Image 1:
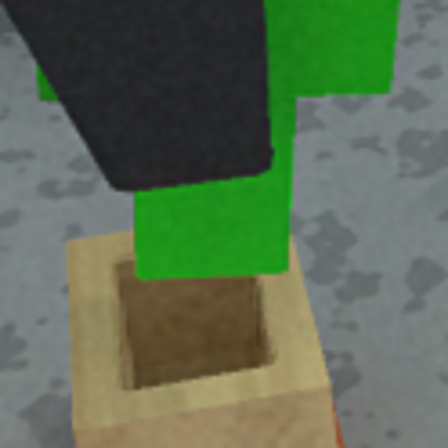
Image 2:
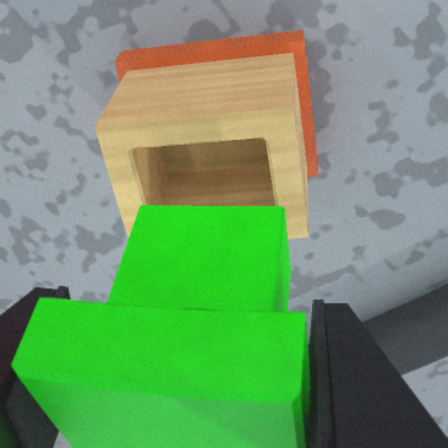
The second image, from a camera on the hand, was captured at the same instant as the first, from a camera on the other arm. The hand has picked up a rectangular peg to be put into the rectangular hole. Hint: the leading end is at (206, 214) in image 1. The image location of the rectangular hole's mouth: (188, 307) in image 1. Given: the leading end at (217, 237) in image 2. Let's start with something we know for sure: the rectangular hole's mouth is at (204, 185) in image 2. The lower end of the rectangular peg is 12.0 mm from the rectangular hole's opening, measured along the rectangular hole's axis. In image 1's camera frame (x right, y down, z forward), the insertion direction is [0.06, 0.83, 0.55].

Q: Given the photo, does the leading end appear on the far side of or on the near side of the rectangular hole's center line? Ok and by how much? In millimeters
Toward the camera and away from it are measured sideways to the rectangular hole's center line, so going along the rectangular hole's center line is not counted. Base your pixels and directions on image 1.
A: 3.3 mm to the far side

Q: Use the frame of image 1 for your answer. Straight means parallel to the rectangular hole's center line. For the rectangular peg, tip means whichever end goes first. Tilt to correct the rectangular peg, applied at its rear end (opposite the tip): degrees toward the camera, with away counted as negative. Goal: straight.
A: -3.6°

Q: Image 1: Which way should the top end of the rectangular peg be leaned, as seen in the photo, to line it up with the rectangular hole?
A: Left

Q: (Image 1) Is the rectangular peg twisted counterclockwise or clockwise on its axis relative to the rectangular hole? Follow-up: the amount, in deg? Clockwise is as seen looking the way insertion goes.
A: 2.7° clockwise

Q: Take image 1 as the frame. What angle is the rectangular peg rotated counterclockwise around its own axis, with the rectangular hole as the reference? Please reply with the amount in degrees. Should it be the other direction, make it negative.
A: -2.7

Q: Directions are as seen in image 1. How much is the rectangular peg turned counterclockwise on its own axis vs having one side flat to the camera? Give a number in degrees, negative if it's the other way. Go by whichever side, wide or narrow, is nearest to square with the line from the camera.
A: 3.5

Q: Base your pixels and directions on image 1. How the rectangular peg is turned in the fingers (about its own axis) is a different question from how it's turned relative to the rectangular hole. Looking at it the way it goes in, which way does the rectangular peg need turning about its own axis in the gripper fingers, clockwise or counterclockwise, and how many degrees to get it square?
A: 5.4° clockwise

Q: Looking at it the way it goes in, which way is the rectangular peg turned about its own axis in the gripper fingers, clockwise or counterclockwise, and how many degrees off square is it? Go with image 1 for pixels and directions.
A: 5.4° counterclockwise

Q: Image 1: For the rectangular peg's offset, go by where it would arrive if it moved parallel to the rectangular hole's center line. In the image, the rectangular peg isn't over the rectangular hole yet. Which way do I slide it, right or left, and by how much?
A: Left, 4.3 mm

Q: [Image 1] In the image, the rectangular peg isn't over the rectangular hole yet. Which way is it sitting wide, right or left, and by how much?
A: Right, 4.3 mm
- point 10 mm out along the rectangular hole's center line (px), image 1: (178, 247)
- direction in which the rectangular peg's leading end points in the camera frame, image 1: [-0.08, 0.81, 0.58]
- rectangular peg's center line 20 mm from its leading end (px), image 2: (200, 323)
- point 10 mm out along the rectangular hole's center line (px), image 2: (197, 214)
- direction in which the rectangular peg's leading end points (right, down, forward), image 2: [0.11, -0.54, 0.84]
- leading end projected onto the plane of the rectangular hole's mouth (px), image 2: (224, 200)
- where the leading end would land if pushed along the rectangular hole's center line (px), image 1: (218, 286)
